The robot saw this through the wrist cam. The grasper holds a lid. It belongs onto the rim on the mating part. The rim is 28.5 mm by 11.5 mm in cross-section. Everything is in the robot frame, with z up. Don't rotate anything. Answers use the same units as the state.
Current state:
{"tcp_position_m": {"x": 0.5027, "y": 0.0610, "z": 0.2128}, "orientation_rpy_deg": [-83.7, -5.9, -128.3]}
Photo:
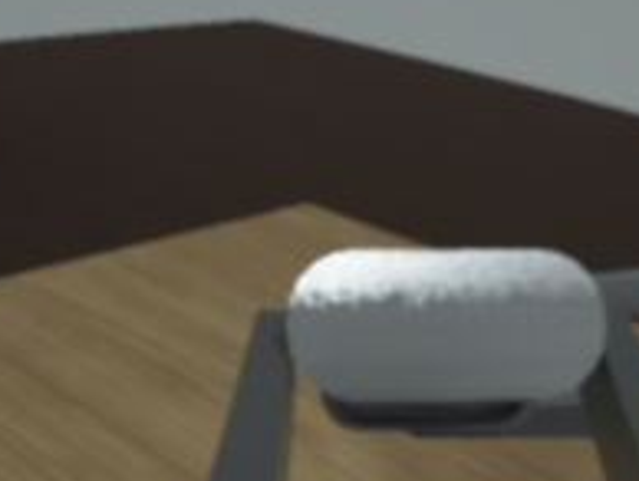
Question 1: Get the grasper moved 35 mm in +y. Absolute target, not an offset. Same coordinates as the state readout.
{"x": 0.5027, "y": 0.0960, "z": 0.2128}
